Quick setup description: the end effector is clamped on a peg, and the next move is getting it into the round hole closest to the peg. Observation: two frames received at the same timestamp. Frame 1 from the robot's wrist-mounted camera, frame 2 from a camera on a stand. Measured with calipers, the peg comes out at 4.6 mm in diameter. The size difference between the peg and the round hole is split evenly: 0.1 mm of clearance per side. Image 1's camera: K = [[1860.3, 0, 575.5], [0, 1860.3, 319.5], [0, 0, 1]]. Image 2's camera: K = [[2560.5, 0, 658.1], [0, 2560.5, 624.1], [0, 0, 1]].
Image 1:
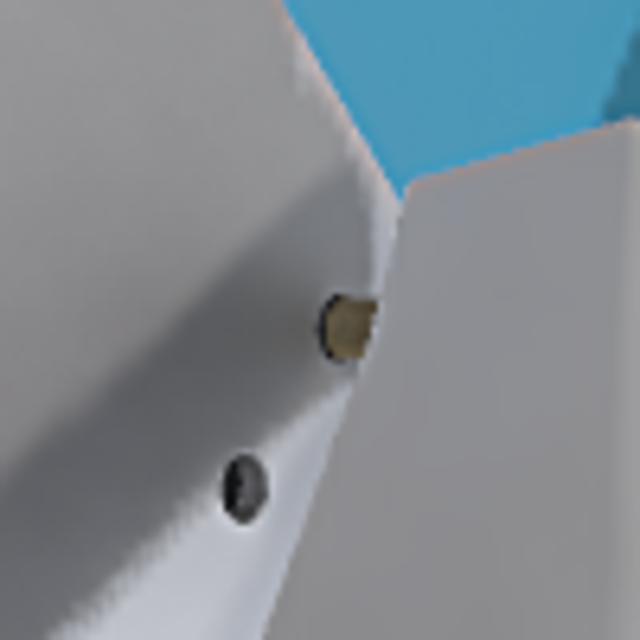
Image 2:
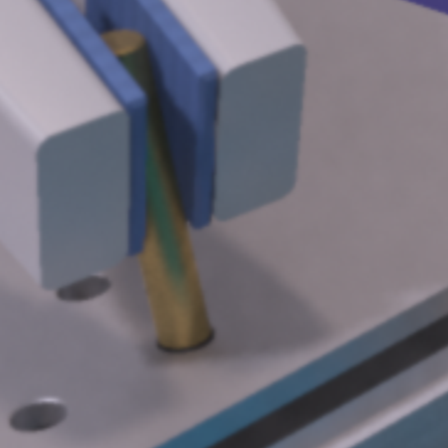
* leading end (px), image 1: (341, 328)
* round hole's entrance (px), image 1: (339, 327)
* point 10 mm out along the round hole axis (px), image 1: (449, 331)
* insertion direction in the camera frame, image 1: [-0.86, -0.02, 0.51]
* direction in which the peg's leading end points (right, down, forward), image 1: [-0.86, -0.02, 0.51]
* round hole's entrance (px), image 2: (186, 337)
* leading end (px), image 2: (184, 336)
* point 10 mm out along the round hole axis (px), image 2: (161, 233)
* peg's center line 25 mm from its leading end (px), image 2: (121, 64)
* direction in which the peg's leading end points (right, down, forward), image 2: [0.09, 0.80, 0.59]
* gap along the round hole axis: 0.2 mm
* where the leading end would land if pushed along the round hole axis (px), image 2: (185, 338)
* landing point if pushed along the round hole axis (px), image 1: (340, 328)
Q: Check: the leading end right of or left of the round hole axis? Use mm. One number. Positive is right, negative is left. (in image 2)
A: -0.1
